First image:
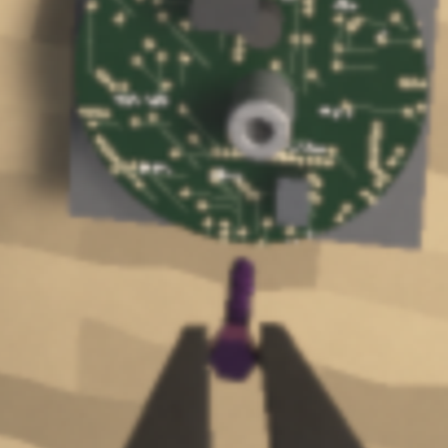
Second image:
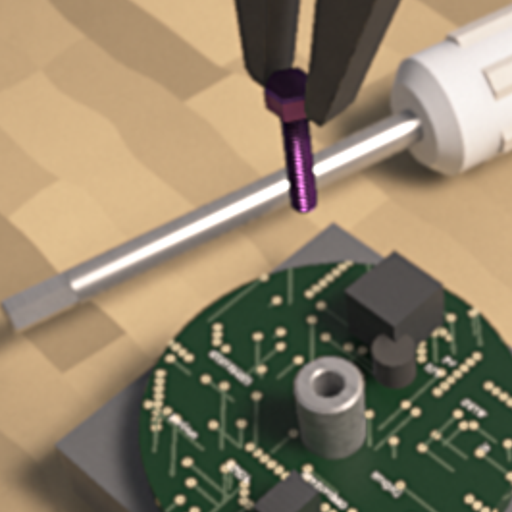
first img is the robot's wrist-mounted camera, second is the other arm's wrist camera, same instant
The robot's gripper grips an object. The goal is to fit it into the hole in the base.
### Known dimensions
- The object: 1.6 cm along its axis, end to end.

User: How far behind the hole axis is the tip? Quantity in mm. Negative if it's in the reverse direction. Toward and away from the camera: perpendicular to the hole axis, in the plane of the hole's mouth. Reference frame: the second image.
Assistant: -0.2
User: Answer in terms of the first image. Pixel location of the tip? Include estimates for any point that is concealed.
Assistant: (242, 268)
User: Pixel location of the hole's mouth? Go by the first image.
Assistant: (258, 132)
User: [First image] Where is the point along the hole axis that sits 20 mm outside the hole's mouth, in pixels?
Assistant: (250, 207)
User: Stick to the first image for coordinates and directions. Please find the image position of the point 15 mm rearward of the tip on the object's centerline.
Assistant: (233, 353)
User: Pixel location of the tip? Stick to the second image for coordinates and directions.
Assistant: (304, 203)
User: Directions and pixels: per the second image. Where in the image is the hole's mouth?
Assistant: (328, 383)
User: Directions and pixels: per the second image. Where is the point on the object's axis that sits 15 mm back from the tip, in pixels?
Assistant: (291, 94)
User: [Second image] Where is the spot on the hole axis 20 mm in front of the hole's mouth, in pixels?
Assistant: (316, 278)
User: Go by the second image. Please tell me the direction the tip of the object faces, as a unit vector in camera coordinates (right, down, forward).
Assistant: [0.00, 0.56, 0.83]
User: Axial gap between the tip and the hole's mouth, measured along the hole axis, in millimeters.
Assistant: 32.4 mm
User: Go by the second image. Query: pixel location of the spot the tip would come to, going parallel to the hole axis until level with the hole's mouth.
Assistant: (325, 385)
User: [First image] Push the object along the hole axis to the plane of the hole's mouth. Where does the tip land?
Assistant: (258, 135)
